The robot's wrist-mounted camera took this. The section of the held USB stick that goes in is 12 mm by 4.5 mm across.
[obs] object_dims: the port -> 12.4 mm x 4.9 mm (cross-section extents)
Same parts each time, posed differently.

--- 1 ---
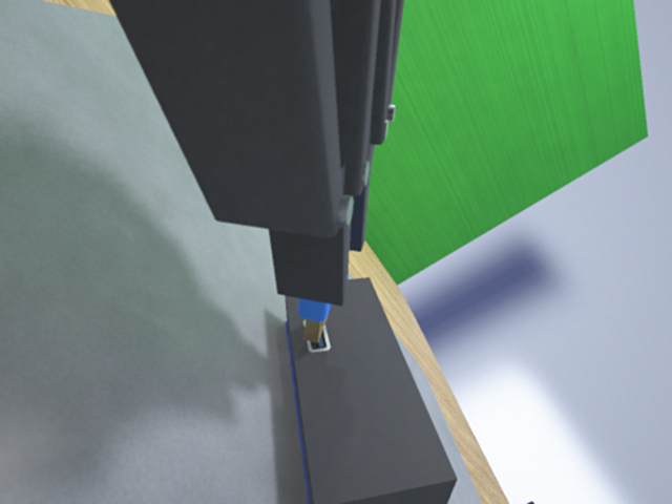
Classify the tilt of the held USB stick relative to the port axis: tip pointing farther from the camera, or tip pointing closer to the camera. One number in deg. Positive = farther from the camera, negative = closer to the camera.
3
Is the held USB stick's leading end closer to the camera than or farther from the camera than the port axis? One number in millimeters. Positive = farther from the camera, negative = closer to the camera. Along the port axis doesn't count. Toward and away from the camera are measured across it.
0.0
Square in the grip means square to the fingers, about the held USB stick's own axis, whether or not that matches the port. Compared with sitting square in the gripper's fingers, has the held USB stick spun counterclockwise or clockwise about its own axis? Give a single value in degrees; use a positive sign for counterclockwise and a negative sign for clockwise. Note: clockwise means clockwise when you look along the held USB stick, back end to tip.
0
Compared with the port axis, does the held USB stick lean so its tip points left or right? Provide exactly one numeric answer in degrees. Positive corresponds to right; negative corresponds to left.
-4
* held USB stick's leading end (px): (316, 327)

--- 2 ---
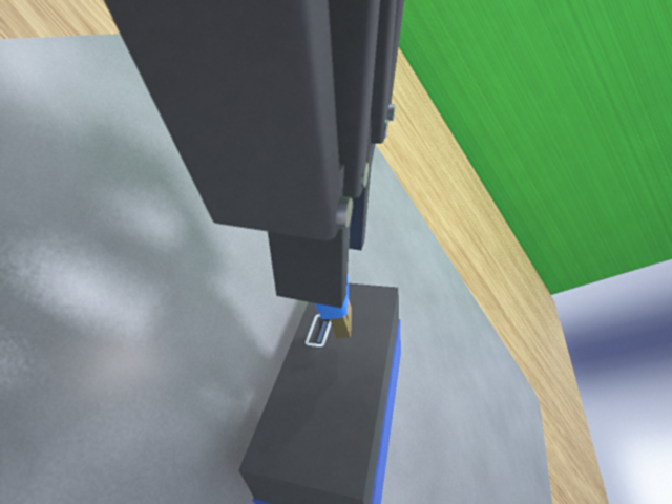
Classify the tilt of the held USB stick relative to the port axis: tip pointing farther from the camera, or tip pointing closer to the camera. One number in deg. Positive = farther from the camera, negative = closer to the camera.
1
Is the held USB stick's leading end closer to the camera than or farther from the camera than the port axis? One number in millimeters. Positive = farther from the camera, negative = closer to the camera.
-8.2
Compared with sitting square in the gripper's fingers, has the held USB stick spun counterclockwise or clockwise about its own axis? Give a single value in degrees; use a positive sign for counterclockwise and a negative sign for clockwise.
10
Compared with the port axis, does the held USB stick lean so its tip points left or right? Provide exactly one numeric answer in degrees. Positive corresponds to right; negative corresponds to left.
8
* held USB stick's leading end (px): (344, 322)

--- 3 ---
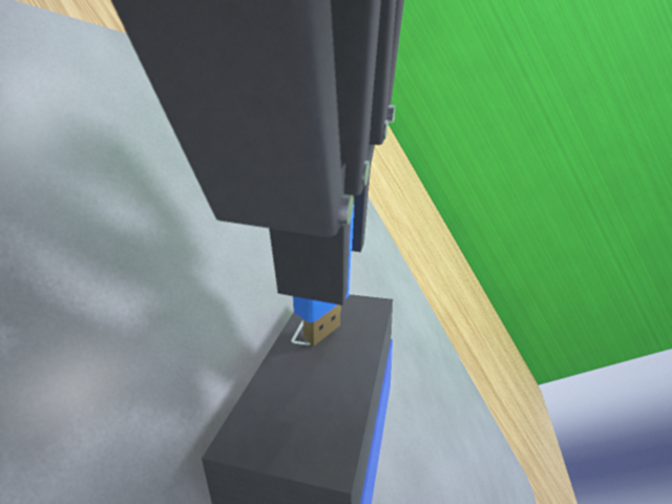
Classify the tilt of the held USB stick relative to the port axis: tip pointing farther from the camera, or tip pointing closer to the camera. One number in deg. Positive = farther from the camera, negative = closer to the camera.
11
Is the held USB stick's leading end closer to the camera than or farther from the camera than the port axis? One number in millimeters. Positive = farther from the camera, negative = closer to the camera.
-3.7
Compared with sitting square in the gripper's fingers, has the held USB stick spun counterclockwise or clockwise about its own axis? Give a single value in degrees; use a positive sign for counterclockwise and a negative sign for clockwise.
-29
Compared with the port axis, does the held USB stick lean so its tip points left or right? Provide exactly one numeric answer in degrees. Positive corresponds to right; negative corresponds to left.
-1
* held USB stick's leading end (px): (322, 332)

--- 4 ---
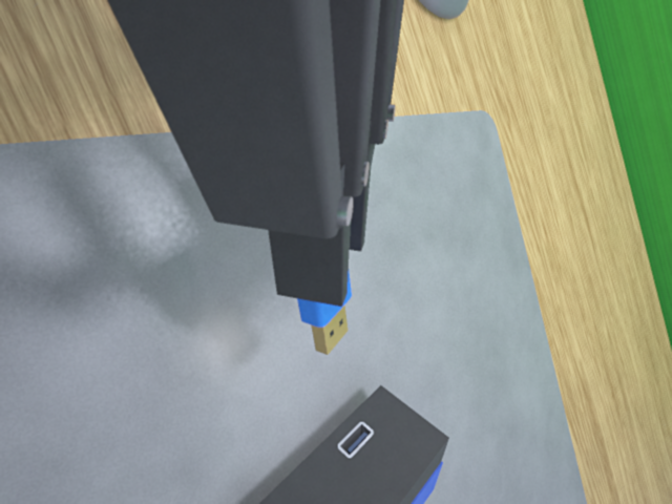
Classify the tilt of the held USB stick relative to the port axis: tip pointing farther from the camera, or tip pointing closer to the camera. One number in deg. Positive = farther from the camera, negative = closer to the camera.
-6
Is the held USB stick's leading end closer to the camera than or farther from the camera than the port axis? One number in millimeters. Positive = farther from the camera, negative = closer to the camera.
1.3
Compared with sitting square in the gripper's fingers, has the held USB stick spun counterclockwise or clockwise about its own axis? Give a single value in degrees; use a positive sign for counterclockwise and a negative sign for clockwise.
-17
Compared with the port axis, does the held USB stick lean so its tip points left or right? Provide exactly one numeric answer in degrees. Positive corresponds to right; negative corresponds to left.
8
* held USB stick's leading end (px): (332, 340)

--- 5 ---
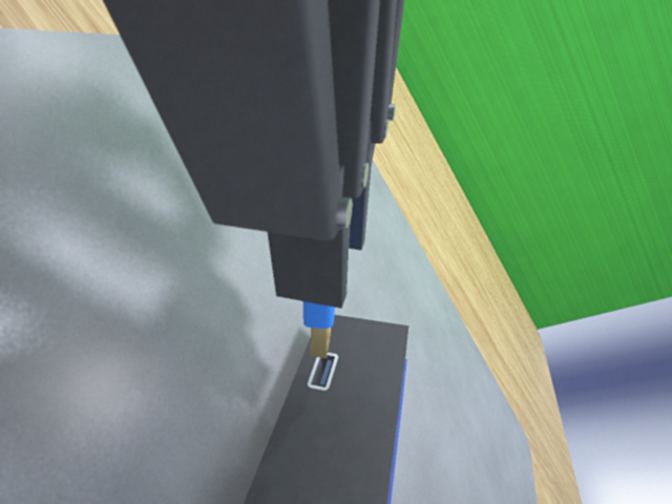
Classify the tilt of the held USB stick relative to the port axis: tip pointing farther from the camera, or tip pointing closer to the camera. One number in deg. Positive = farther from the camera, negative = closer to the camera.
-8
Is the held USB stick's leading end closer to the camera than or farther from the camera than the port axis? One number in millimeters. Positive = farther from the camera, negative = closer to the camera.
0.0
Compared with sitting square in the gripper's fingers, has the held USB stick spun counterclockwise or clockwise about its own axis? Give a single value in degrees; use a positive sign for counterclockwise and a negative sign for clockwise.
9
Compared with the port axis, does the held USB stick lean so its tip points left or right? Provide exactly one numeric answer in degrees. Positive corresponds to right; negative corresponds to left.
-3
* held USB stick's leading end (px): (321, 344)

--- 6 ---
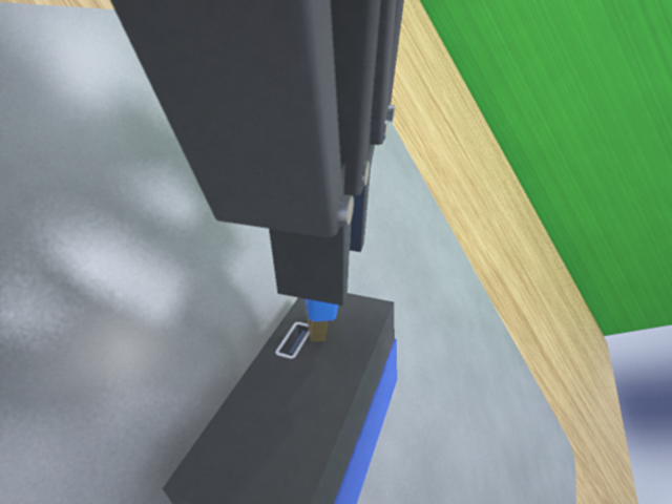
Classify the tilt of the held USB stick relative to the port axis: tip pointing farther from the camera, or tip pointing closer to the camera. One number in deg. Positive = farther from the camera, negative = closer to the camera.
7
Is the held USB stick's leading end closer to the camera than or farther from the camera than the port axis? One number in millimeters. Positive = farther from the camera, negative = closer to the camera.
2.3
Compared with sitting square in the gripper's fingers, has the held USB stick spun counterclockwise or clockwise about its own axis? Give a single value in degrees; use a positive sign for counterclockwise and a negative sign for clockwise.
25
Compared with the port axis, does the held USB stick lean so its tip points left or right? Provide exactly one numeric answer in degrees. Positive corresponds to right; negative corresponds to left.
-11
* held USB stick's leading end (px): (315, 326)

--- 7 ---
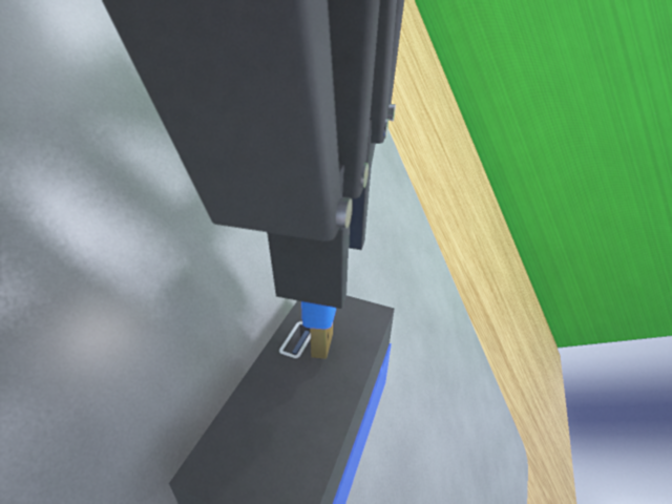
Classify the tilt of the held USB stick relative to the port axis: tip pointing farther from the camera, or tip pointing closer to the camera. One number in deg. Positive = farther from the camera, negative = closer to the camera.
-10
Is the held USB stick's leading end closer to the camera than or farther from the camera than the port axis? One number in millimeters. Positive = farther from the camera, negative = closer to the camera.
-5.3
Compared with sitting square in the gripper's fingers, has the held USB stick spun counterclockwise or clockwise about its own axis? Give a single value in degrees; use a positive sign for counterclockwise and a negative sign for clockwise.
6
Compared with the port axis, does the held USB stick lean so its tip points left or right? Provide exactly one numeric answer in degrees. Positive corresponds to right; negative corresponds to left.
1
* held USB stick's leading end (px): (322, 345)

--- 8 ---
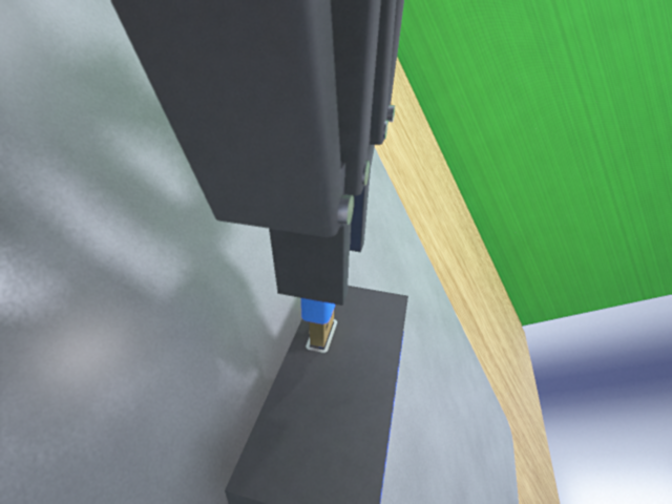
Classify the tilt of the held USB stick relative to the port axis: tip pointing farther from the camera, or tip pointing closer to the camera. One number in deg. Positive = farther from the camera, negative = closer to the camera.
0
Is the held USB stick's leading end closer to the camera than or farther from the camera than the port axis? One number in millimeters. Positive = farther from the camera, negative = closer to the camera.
0.0
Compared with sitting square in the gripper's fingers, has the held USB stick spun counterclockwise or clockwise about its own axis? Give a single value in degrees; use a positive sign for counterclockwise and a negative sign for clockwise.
0
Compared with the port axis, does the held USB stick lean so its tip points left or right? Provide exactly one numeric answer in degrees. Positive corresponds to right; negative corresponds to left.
0
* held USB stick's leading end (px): (322, 331)
